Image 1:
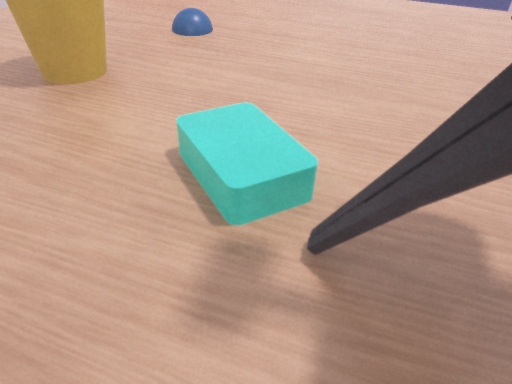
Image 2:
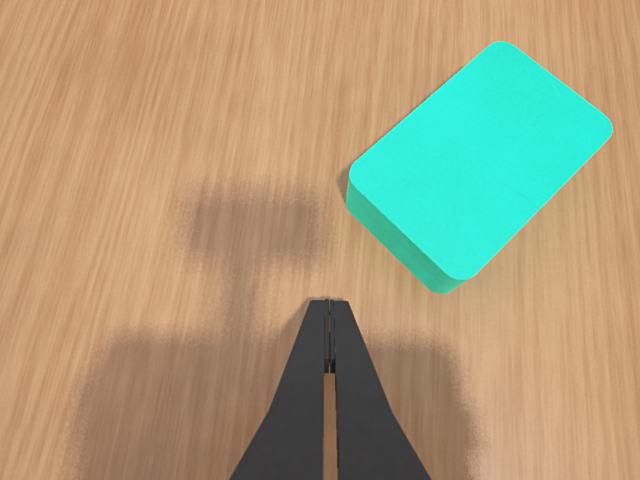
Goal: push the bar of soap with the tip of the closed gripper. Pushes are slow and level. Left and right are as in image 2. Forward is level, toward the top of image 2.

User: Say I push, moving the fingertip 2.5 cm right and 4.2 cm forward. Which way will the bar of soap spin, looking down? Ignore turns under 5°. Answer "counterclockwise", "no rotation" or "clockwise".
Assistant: clockwise

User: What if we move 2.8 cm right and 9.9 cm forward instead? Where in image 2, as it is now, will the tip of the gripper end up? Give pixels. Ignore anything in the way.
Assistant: (398, 54)

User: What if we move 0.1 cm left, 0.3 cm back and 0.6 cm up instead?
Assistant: (326, 312)

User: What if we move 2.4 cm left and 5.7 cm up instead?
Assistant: (217, 261)
